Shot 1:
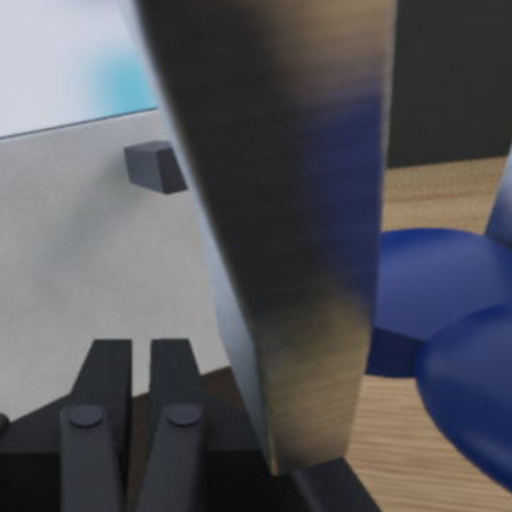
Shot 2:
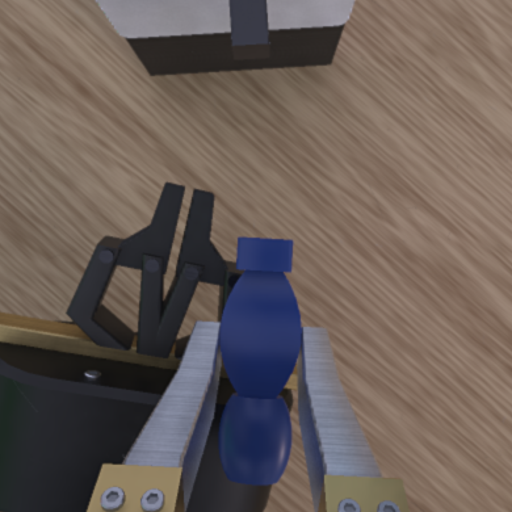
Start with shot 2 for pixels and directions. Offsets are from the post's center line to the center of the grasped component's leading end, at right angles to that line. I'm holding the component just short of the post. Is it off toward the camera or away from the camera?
It's off away from the camera.

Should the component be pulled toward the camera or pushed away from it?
pulled

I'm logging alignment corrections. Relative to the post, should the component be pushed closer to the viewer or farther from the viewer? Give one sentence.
It should be pushed closer to the viewer.

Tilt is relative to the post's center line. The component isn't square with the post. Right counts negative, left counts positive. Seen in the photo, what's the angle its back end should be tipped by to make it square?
-7°

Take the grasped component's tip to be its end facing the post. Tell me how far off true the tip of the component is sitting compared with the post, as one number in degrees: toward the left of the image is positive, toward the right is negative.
-7°

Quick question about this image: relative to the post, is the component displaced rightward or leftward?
It's displaced rightward.

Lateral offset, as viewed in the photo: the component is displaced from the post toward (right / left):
Right

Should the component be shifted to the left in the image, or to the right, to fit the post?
It should be shifted to the left.
